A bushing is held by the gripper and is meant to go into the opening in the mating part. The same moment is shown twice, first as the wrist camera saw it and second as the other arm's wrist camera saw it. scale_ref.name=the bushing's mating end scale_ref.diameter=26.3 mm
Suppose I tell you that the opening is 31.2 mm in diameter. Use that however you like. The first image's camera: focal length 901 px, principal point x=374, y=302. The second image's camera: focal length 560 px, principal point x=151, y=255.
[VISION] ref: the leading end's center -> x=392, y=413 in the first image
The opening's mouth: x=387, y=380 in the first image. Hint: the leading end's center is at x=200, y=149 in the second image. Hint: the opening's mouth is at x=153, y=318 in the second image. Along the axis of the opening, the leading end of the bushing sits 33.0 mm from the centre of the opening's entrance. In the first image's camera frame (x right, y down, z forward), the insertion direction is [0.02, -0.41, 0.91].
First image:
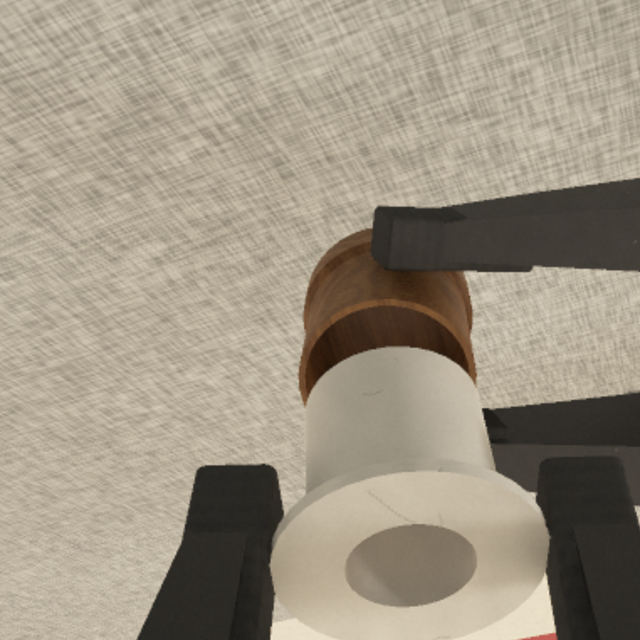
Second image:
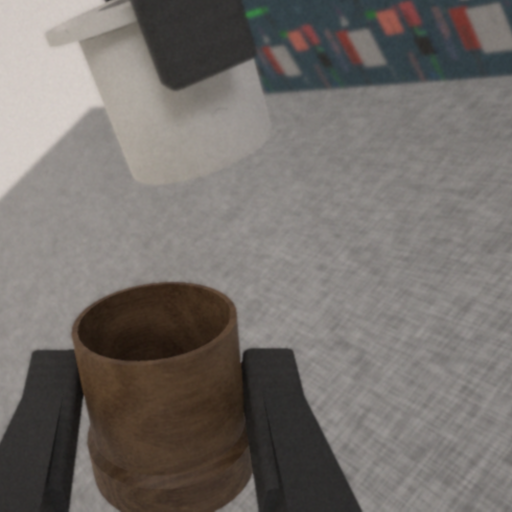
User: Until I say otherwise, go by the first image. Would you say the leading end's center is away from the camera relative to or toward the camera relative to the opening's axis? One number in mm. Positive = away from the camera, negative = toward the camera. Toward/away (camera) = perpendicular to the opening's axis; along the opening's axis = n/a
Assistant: -13
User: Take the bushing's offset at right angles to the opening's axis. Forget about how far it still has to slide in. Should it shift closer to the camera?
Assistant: No
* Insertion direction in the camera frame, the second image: [0.13, 0.92, 0.38]
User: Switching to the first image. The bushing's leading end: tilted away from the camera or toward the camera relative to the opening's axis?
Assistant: Toward
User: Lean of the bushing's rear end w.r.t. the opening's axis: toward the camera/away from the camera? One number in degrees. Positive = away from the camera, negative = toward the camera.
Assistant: 13
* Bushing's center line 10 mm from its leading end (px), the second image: x=182, y=96
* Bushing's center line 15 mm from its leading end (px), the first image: x=401, y=490
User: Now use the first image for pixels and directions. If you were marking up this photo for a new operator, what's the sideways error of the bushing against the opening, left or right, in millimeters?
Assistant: Right, 1 mm
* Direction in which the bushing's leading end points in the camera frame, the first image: [-0.07, -0.60, 0.79]
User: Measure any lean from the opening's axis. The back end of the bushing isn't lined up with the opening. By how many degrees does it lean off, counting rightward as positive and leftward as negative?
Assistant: +5°
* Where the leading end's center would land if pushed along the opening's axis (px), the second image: x=215, y=310
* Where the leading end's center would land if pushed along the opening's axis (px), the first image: x=392, y=320
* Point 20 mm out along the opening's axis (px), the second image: x=140, y=225
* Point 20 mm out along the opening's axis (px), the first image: x=386, y=438
